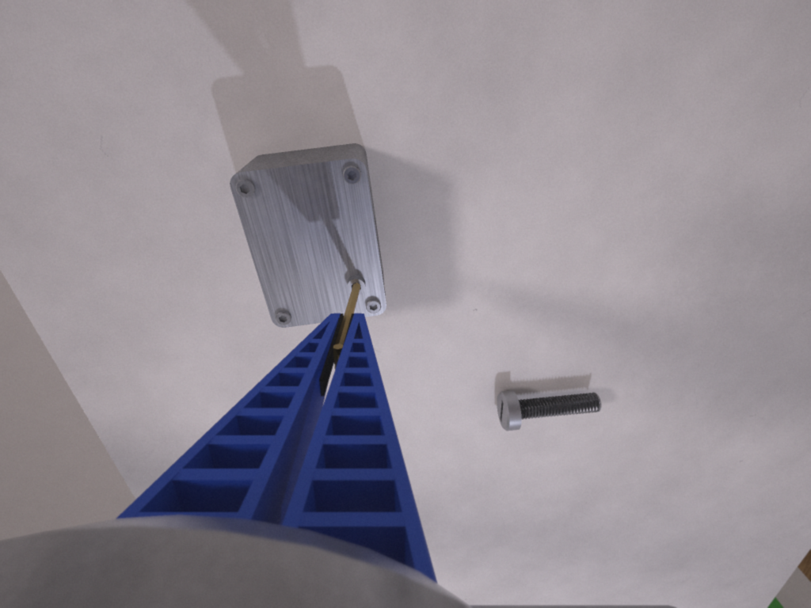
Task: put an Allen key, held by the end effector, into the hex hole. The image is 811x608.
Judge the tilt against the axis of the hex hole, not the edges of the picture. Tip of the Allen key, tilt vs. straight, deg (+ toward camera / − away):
-5°
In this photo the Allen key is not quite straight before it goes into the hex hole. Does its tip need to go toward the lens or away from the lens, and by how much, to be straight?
Toward the lens, 5°
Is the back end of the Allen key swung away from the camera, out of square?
No
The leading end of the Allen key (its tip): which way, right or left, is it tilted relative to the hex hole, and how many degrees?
Right, 5°
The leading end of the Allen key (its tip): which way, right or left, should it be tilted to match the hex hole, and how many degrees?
Left, 5°
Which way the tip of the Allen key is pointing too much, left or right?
It points too much to the right.
